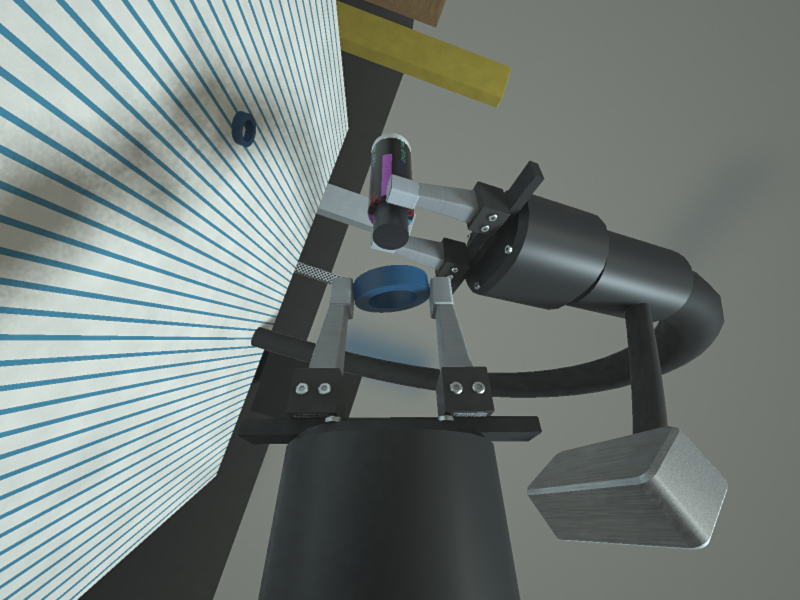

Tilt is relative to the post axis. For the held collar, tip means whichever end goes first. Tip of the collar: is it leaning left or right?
Left.

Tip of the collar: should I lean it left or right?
Right.

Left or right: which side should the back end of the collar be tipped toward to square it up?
Left

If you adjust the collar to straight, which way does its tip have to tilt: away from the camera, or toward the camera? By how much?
Away from the camera, 14 degrees

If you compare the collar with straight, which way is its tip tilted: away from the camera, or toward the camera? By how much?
Toward the camera, 14 degrees
